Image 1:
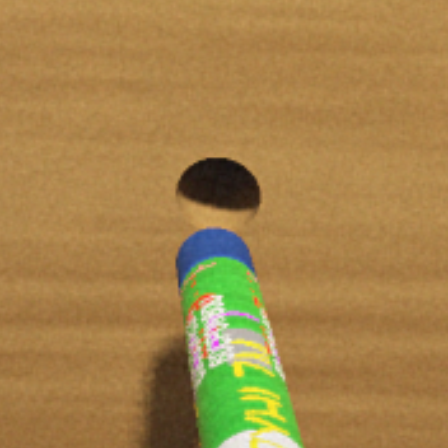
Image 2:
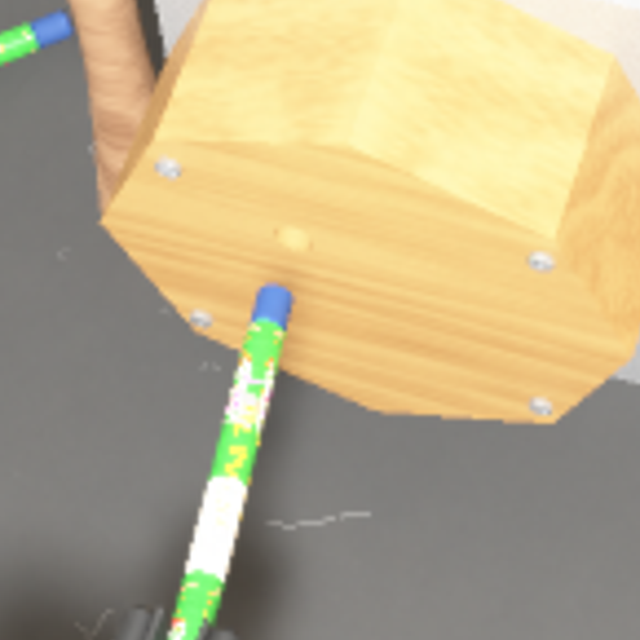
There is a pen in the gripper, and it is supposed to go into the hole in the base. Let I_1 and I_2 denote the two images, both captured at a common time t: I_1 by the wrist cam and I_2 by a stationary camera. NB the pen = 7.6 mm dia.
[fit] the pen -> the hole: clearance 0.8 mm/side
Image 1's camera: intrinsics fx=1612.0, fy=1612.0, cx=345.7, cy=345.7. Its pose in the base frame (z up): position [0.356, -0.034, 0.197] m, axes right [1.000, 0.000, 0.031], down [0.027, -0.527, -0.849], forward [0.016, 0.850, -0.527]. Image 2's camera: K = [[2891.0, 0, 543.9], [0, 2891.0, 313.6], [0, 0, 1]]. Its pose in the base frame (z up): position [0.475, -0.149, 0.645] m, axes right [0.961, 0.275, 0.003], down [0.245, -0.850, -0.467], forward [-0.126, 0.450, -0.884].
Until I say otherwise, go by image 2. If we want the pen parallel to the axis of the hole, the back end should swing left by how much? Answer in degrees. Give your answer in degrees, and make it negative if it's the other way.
5
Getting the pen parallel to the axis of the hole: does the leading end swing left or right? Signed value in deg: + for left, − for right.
-5
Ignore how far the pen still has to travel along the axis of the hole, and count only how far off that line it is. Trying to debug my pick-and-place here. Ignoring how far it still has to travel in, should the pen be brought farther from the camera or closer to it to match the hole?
Closer
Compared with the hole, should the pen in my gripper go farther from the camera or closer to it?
It should go closer to the camera.
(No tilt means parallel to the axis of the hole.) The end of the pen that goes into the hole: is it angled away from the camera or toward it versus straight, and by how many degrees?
Away from the camera, 12°
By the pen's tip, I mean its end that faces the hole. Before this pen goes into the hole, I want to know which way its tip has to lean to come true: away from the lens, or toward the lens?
Toward the lens
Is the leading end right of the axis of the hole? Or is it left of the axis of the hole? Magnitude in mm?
1 mm right
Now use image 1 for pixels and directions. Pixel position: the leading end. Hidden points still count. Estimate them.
[213, 260]
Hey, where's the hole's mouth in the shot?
[218, 195]
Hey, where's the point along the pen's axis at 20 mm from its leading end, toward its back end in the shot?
[227, 331]
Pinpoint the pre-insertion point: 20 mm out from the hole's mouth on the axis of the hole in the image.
[204, 288]
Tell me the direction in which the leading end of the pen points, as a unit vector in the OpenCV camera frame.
[-0.14, -0.37, 0.92]
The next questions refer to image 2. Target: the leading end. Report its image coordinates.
[276, 292]
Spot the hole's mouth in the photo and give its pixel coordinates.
[293, 238]
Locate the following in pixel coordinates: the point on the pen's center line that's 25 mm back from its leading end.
[252, 388]
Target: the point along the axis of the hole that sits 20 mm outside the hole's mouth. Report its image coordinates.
[263, 320]
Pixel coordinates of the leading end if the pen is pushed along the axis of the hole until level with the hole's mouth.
[295, 241]
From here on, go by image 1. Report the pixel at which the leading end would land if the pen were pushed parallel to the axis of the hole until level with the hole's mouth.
[221, 204]
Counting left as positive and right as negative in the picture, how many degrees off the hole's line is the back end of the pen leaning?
-6°
